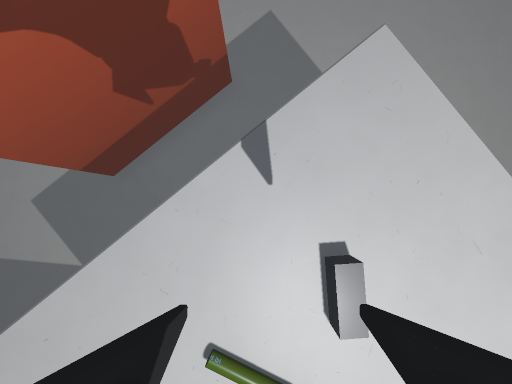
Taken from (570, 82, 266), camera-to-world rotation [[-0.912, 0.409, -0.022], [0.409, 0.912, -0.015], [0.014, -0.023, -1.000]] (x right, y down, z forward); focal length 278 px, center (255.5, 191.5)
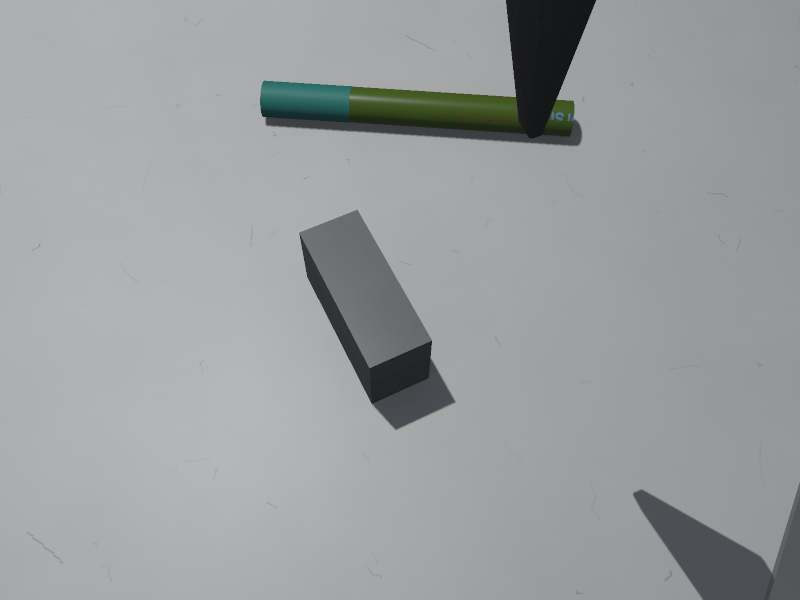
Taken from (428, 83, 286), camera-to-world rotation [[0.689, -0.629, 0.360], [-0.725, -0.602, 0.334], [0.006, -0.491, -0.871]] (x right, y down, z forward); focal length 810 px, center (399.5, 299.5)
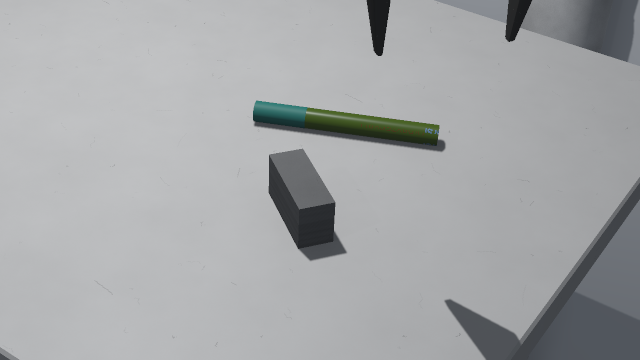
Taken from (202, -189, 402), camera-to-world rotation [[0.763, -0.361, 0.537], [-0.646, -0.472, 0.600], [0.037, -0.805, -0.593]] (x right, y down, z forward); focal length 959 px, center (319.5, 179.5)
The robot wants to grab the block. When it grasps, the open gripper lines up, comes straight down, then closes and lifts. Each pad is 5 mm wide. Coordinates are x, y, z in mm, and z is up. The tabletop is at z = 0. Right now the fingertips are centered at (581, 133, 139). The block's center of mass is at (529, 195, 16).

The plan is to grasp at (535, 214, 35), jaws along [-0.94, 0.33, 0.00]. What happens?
The fingers miss it, and close on air.
